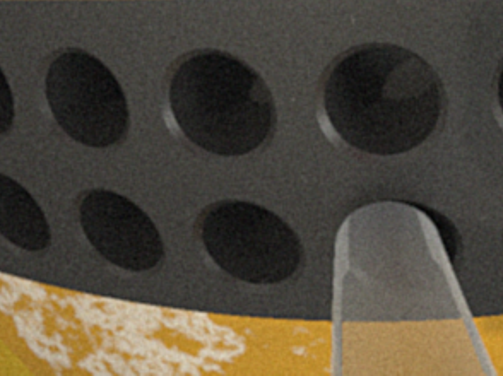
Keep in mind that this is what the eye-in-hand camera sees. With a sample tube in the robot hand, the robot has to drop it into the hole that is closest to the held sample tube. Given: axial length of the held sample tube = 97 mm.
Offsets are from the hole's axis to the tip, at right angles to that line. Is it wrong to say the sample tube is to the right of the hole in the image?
Yes
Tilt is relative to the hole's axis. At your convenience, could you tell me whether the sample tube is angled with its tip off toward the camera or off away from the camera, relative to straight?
Away
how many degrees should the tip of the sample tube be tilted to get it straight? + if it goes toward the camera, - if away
+13°
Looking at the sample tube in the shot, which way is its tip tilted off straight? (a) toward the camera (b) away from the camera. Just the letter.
b
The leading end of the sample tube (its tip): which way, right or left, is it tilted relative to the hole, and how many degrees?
Left, 7°
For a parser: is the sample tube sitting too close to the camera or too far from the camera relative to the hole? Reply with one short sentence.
It is too close to the camera.
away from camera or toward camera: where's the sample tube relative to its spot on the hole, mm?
toward camera, 4.6 mm
